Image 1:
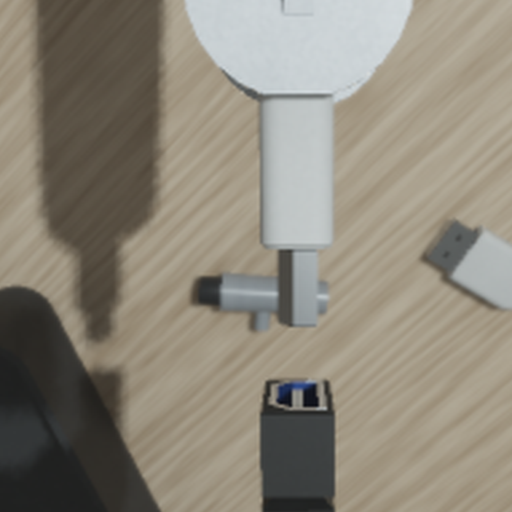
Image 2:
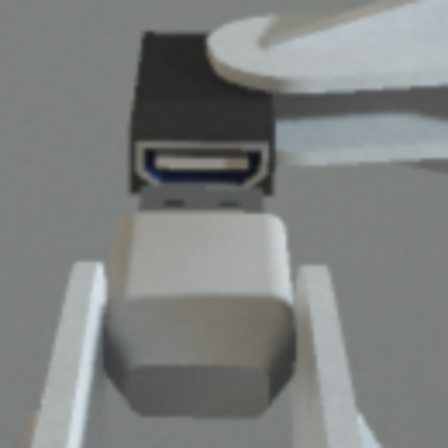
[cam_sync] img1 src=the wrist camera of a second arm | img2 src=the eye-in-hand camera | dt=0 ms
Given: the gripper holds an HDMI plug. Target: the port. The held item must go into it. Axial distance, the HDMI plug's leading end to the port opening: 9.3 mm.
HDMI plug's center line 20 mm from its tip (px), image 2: (200, 298)
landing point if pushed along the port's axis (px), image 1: (297, 394)
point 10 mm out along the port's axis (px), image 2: (201, 206)
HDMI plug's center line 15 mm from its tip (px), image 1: (296, 192)
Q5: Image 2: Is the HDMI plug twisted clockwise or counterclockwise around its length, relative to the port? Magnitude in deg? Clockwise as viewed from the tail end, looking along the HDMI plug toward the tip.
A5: 0.0 degrees
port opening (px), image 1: (297, 394)
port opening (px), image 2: (201, 166)
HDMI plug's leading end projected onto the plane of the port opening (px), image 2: (201, 166)
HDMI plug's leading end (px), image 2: (201, 203)
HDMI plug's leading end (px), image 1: (297, 318)
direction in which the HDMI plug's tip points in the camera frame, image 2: [0.02, -0.35, 0.94]
